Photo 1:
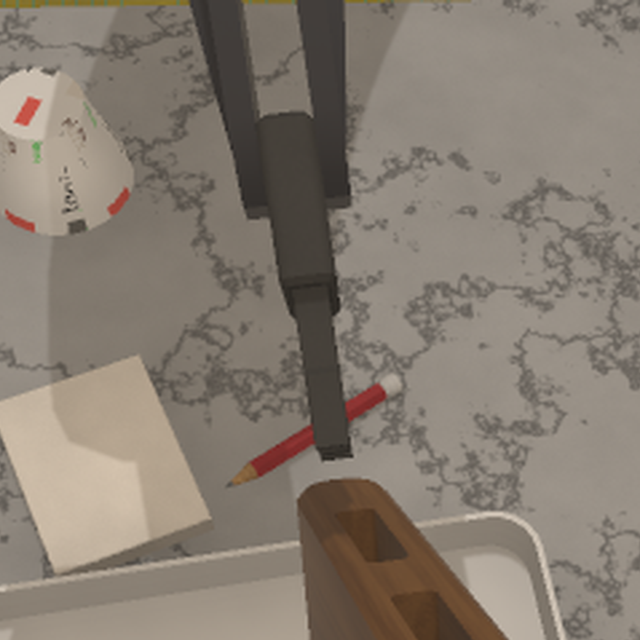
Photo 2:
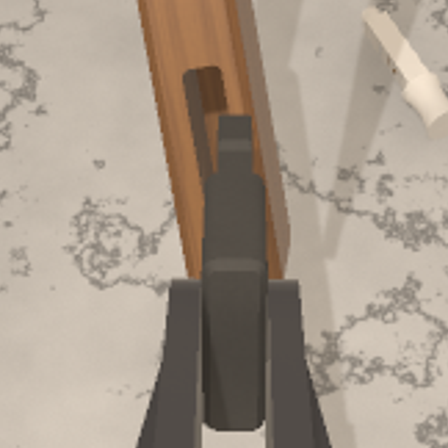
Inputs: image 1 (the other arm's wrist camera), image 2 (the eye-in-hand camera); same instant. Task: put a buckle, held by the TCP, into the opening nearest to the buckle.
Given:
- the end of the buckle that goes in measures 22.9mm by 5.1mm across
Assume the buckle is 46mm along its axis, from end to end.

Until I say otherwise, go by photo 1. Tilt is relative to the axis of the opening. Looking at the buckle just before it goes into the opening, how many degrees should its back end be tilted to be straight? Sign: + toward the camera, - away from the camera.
+22°
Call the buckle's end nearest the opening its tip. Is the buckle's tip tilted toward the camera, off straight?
Yes.
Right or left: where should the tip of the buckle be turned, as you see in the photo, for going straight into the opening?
left
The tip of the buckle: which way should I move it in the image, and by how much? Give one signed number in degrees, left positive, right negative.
4°
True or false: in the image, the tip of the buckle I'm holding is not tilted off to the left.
True
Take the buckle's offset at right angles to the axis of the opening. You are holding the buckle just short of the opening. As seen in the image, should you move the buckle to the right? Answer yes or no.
Yes
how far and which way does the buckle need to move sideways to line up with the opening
4 mm right
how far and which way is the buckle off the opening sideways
4 mm left
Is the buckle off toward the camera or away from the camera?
away from the camera
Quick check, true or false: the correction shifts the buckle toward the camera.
True
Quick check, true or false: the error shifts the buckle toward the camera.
False
